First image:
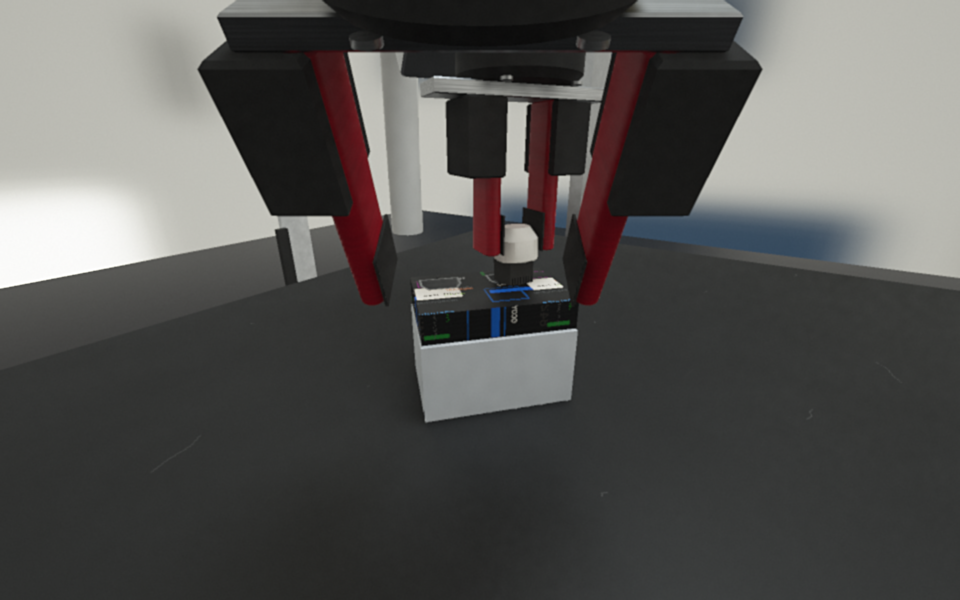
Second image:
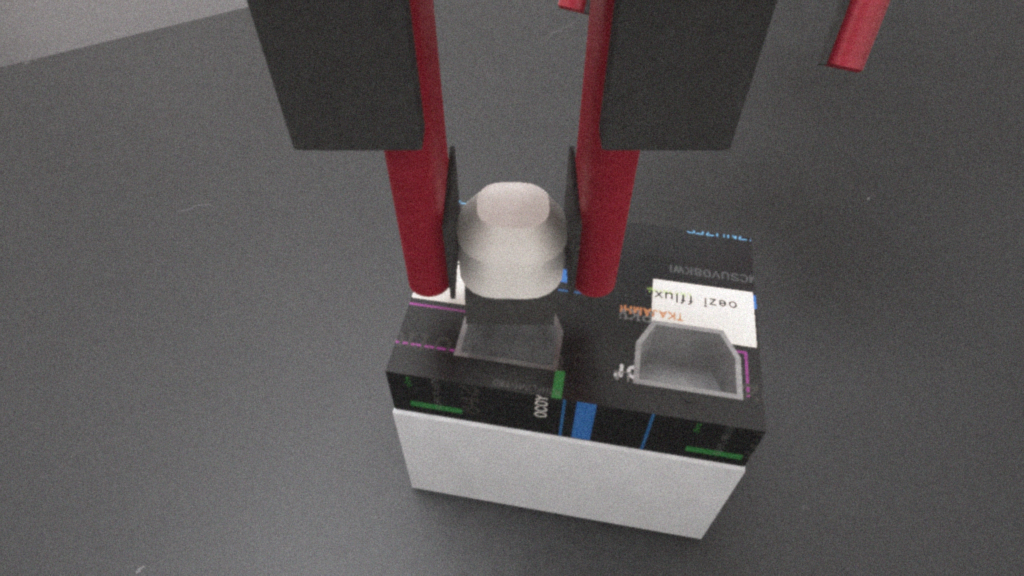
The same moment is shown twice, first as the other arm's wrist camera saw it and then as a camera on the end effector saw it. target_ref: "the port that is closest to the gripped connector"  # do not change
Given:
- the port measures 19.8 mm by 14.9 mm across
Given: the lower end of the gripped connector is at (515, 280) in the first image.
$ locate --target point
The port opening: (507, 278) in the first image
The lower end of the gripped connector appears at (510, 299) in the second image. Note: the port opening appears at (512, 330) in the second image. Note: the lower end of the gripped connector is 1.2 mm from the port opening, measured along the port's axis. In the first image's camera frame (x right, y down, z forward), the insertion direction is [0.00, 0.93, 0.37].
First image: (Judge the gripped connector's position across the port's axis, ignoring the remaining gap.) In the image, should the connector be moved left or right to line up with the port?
Left

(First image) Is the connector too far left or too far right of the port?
right

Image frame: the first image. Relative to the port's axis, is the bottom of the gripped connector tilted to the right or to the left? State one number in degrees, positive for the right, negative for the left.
+1

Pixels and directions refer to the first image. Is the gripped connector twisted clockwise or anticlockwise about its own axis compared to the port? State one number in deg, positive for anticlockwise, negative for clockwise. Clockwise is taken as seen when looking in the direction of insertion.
+10

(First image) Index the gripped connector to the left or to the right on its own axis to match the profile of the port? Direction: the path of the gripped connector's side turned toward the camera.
left

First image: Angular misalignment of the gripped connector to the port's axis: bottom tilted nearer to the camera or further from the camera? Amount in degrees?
nearer, 1°

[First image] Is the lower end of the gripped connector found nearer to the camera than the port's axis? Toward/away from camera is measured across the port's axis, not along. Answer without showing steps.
yes
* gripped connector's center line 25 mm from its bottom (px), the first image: (515, 234)
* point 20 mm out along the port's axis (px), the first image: (508, 243)
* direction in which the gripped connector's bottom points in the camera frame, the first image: [0.03, 0.93, 0.36]
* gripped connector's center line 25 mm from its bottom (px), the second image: (512, 221)
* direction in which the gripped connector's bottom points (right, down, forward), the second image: [-0.02, 0.62, 0.78]
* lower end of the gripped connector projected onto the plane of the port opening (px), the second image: (509, 302)
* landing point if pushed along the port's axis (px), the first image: (515, 282)

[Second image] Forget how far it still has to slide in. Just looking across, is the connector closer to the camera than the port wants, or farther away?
farther away

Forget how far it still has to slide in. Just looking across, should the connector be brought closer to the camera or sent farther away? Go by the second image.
closer
